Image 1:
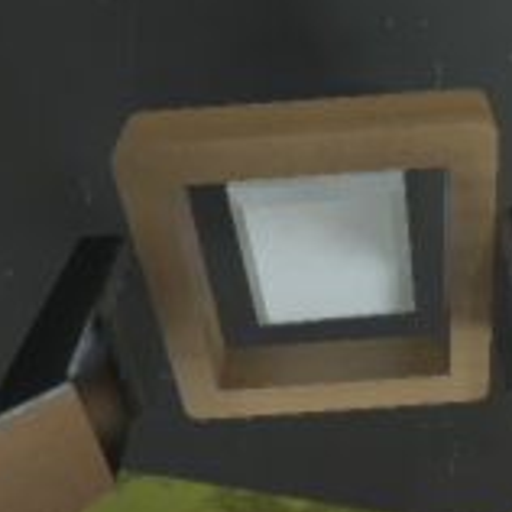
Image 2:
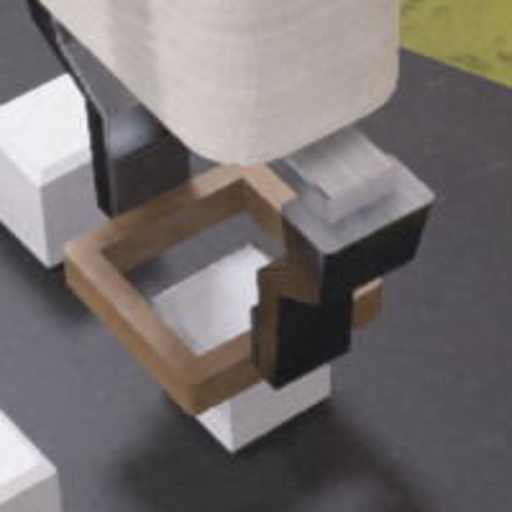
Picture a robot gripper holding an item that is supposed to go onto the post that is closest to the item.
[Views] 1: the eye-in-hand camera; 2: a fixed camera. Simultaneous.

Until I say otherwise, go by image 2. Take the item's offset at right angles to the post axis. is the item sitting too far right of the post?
no

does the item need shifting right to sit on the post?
yes

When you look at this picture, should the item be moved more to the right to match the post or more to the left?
right

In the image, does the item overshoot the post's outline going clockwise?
Yes.

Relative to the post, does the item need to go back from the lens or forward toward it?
Back from the lens, 2.1 mm.

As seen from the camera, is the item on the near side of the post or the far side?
near
